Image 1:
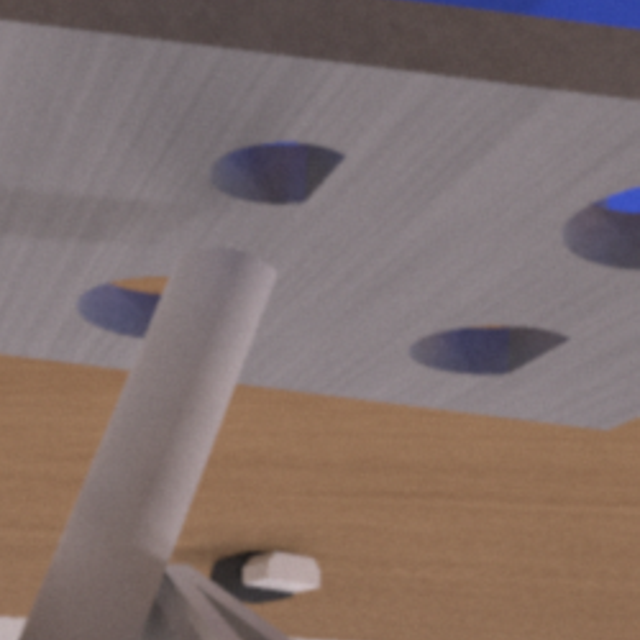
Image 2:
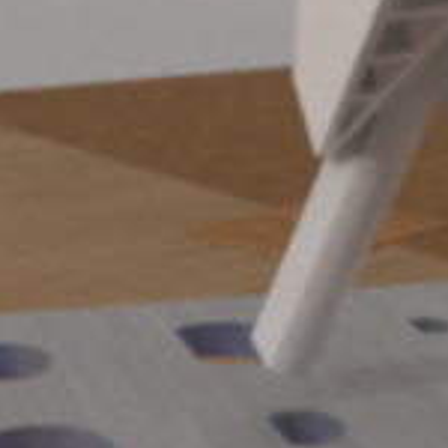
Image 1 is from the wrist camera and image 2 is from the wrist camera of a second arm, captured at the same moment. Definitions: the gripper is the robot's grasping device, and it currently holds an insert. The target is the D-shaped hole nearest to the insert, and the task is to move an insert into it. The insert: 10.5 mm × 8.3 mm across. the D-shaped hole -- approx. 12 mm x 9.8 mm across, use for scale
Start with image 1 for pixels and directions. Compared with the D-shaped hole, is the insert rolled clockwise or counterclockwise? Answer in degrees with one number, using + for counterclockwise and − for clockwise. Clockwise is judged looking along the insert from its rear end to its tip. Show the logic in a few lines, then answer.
Across its tip, its midline runs from [188, 263] to [272, 299]
Matched to the D-shaped hole, that would run from [188, 263] to [272, 299]
So it's rolled about 0°
Answer: 0
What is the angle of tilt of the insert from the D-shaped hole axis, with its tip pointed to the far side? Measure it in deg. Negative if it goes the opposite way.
16
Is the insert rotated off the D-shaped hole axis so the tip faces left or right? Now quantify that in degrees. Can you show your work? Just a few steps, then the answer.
Tip at [230, 281]
30 mm back along its center line: [122, 556]
If it were straight, that would be at [212, 603]
The difference has a component of 88.7 px left
At about 12.04 px/mm, that's 88.7 / 12.04 = 7.4 mm
Its rear end leans asin(7.4 / 30) = 14° that way, so its tip points right
Answer: Right, 14 deg
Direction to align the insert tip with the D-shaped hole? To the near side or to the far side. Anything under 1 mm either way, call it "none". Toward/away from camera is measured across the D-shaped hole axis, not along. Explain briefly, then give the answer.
Image 1: tip at [230, 281], D-shaped hole at [281, 174]
Image 2: tip at [277, 359], D-shaped hole at [302, 427]
Let g be the gap along the axis, d the offset away from image 1's camera, and s the offset to the right in image 1
s ≈ -3.9 mm
In image 1 it looks 9.7 mm out along the axis: 0.9 g + 0.43 d + 0.01 s = 9.7
In image 2 it looks -3.8 mm across the axis (right is positive): -0.61 d - 0.79 s = -3.8
Solving: g = 5.4 mm, d = 11.3 mm
Answer: Near side
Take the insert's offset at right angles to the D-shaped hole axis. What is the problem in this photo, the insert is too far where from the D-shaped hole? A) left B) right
A
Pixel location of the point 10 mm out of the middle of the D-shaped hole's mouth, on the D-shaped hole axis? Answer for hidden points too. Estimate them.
[276, 284]
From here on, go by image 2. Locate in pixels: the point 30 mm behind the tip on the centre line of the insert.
[366, 155]
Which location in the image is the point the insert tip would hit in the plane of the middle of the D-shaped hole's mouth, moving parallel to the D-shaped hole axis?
[277, 395]
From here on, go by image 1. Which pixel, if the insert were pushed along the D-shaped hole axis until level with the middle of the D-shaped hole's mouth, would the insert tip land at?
[233, 227]
